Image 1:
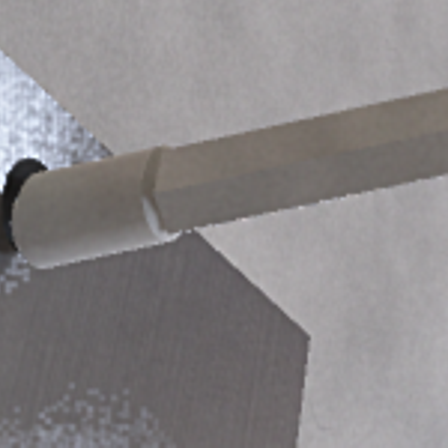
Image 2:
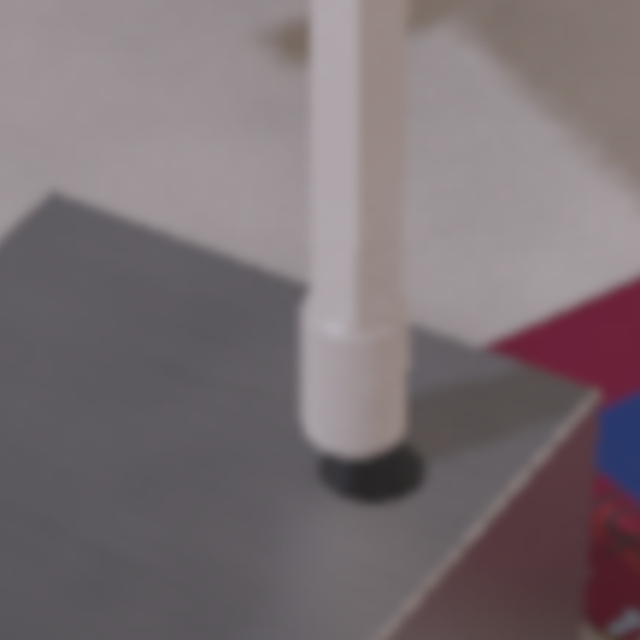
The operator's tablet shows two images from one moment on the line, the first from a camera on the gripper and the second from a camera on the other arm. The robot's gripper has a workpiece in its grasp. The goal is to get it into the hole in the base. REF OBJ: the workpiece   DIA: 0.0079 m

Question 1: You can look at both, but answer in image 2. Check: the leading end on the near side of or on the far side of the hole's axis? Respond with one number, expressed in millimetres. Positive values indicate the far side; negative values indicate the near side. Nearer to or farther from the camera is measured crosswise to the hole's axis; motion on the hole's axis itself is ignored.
2.4

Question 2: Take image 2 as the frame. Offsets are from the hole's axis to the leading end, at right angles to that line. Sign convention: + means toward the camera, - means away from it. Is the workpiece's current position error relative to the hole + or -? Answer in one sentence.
The error is -.

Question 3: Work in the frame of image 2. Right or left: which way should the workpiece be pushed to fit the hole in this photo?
It should be pushed to the right.

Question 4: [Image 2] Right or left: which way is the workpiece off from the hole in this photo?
It's off to the left.
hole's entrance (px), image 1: (30, 206)
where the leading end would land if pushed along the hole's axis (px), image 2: (354, 449)

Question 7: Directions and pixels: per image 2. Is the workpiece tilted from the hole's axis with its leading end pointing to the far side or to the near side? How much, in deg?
1° to the far side

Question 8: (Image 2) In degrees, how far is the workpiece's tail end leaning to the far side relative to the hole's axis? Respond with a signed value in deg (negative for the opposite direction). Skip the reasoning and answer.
-1
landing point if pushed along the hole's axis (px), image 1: (14, 226)
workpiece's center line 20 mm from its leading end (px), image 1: (249, 174)

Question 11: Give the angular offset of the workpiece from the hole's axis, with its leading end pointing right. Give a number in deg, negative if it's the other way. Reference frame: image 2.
1
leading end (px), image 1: (31, 222)
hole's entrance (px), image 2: (372, 469)
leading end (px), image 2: (354, 433)
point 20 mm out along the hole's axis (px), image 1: (242, 155)
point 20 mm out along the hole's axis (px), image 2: (380, 263)
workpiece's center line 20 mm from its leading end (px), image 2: (356, 227)

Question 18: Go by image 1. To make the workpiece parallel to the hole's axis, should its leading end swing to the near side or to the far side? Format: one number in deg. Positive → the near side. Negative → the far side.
0

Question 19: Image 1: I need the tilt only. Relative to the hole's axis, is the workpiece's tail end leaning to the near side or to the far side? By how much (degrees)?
0°

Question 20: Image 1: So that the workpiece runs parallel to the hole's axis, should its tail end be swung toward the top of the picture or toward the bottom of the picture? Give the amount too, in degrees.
1° up
